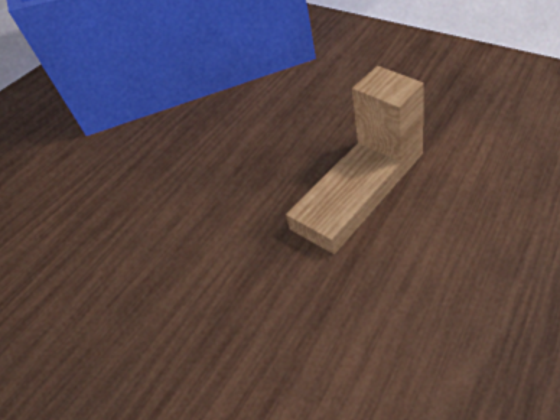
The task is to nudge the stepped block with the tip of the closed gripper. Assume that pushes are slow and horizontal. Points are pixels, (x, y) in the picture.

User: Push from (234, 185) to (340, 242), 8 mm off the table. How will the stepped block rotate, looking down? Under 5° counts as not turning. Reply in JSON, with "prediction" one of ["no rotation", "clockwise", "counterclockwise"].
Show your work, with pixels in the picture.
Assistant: In the picture, it goes mostly right.
The center of mass is at (373, 150). Projected to the push's height, it's at (374, 162).
The push's line passes below the center of mass.
Pushing right, below the center of mass, turns it counterclockwise.
Answer: {"prediction": "counterclockwise"}
